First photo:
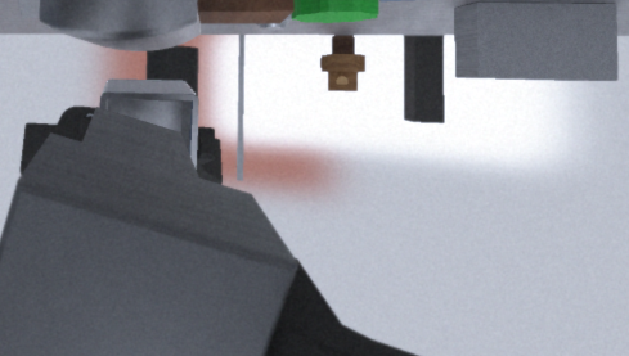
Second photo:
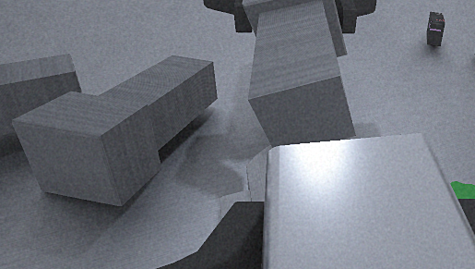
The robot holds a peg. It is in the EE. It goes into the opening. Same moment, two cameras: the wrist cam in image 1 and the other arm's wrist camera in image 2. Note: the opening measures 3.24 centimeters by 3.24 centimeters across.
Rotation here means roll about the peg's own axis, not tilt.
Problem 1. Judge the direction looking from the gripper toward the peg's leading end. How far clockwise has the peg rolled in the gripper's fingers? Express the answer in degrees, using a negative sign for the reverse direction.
16

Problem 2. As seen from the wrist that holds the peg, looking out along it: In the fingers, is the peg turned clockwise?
yes
